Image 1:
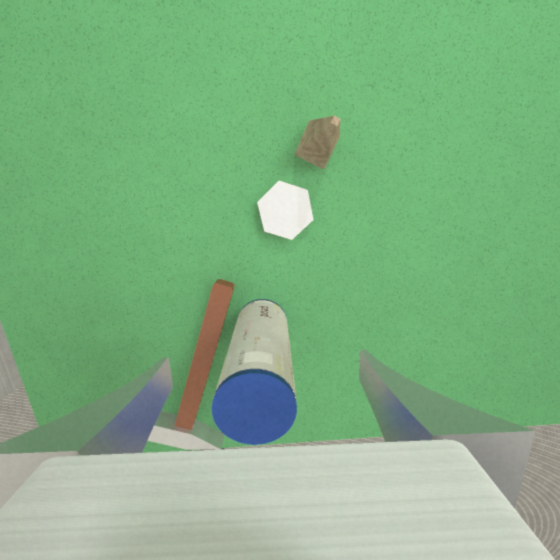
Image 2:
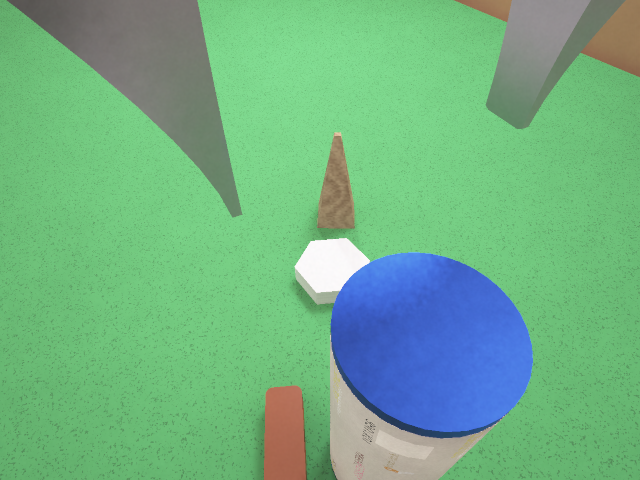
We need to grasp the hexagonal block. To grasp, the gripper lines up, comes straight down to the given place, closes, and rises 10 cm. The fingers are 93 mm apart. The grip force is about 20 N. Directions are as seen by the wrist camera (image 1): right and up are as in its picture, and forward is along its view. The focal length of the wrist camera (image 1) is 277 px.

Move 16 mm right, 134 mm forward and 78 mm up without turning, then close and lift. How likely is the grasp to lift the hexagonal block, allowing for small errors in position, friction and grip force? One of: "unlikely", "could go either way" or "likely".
unlikely

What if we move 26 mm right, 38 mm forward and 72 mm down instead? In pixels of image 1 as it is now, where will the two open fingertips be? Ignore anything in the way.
[235, 465] and [382, 459]

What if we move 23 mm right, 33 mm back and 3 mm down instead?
[197, 410] and [446, 400]

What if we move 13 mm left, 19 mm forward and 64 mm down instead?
[161, 474] and [326, 466]

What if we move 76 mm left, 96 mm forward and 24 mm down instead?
[125, 362] and [236, 358]
